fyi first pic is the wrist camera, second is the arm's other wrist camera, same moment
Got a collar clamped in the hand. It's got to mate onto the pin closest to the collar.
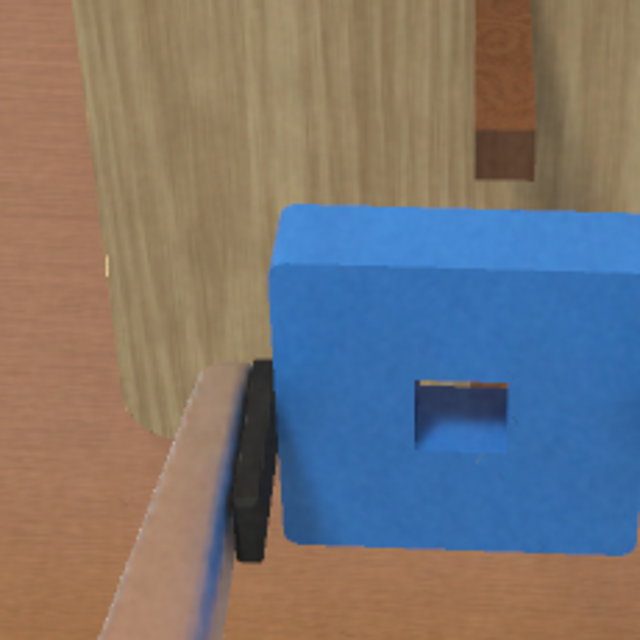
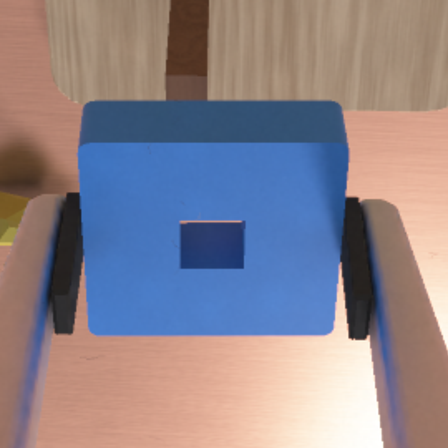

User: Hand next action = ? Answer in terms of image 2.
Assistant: Shift the collar 4.0 mm left and 3.0 mm to the far side. Then slide it straight on.
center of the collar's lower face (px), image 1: [463, 352]
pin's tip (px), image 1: [504, 155]
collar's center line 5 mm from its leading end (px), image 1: [462, 388]
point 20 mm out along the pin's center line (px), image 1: [507, 272]
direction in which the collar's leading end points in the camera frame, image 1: [0.05, -0.56, 0.83]
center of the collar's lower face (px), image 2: [211, 199]
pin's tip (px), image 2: [186, 92]
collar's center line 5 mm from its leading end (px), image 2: [211, 224]
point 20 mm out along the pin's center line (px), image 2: [182, 176]
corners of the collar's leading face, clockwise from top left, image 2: [81, 99], [343, 99], [327, 289], [92, 289]
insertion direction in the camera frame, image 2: [0.03, -0.56, 0.83]
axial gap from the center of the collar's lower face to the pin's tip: 28.4 mm
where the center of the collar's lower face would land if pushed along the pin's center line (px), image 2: [212, 77]
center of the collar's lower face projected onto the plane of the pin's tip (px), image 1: [465, 178]
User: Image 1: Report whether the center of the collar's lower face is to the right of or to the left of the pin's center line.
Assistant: left
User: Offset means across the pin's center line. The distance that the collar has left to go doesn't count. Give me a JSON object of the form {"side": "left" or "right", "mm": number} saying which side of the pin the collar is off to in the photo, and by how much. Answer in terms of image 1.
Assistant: {"side": "left", "mm": 4.1}
